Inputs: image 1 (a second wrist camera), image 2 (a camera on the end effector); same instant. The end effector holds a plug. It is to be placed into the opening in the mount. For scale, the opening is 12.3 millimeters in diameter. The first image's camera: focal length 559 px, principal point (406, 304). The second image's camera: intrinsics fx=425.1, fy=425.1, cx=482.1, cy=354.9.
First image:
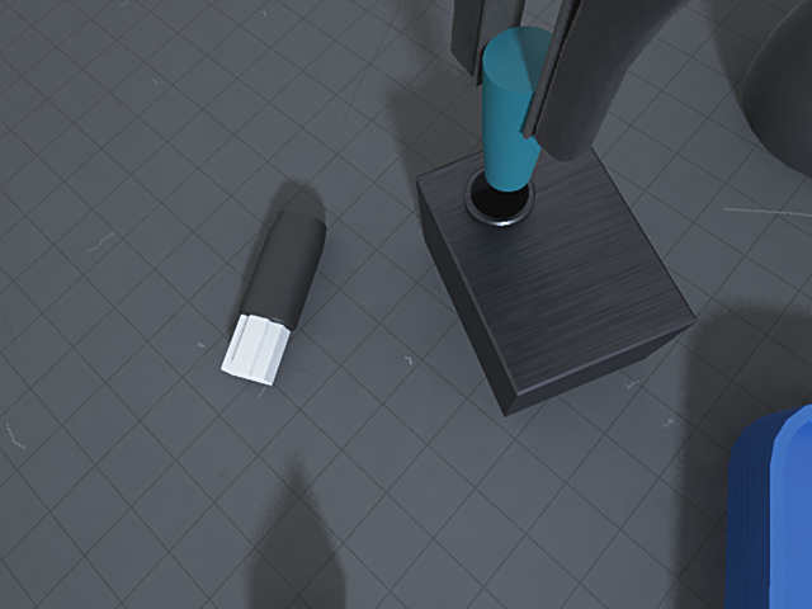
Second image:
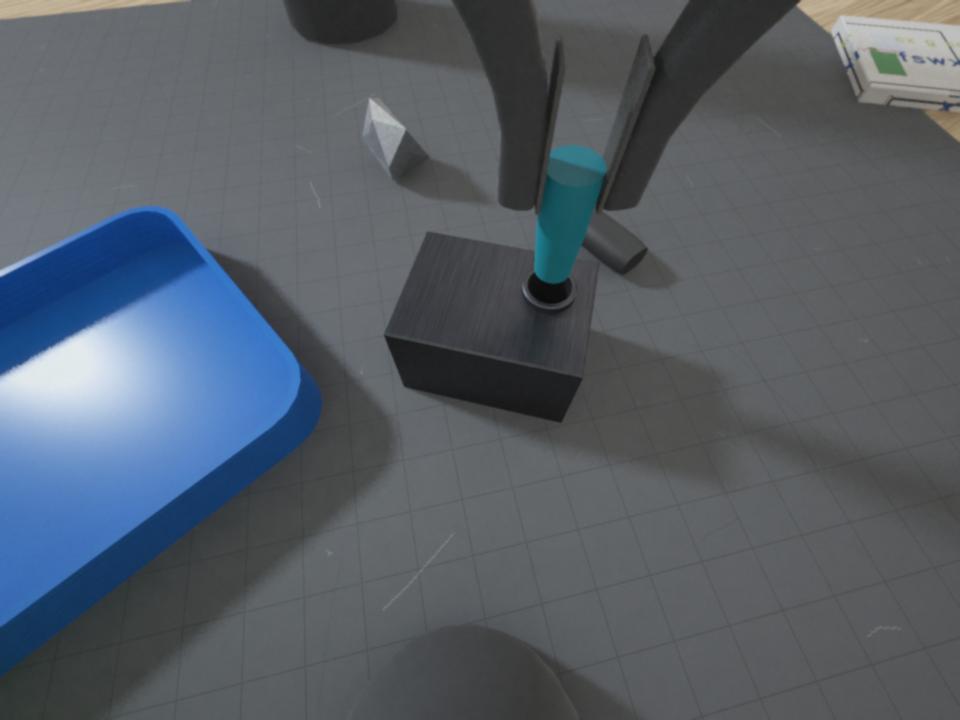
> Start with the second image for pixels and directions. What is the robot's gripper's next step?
Move the plug 1.1 mm away from the camera. Then slide it straight in.
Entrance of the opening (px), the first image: (499, 192)
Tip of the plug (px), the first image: (507, 171)
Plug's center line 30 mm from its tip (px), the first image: (524, 60)
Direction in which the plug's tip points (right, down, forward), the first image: [0.09, 0.31, 0.95]
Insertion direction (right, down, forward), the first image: [0.09, 0.31, 0.94]
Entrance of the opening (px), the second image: (549, 285)
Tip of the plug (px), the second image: (552, 269)
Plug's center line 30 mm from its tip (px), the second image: (574, 167)
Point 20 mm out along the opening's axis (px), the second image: (561, 231)
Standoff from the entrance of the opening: 8.0 mm
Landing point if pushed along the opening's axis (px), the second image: (548, 288)
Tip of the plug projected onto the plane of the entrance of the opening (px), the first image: (504, 191)
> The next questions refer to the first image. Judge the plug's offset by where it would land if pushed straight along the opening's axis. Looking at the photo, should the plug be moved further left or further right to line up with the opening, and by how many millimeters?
Further left, 1.1 mm
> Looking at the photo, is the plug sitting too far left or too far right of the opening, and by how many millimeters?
Too far right, 1.1 mm
